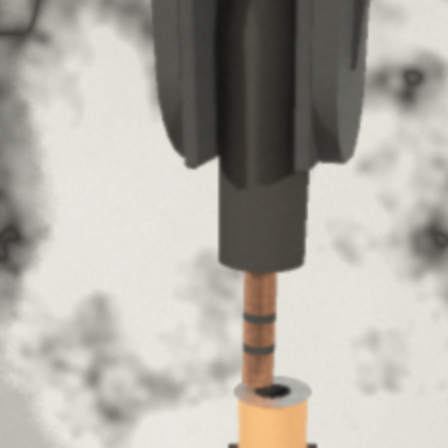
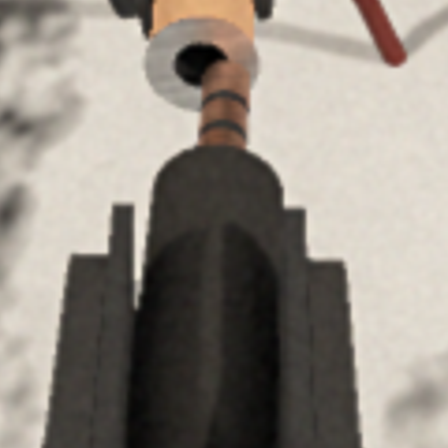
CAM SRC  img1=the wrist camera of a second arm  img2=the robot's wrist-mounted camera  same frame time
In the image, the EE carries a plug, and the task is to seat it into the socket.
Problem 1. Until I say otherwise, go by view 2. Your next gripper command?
Swing the plug's back end 2° right, pivoting on its tip. Shift the plug 1.9 mm left and 0.8 mm closer to the camera. Then slide it straight in.
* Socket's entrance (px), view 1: [272, 391]
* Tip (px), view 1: [257, 385]
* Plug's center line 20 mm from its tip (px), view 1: [263, 200]
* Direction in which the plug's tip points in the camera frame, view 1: [-0.04, 0.88, 0.47]
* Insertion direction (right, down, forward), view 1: [0.00, 0.88, 0.47]
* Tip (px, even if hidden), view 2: [227, 76]
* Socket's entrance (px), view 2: [201, 64]
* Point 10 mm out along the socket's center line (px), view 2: [199, 148]
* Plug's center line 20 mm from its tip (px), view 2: [213, 255]
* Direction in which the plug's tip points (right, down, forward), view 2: [0.05, -0.63, 0.78]
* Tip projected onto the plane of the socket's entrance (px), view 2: [227, 74]
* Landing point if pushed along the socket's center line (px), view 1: [257, 386]
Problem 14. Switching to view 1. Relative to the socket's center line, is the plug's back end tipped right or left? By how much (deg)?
2° right
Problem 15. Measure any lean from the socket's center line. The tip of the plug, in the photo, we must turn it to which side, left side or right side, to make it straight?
right
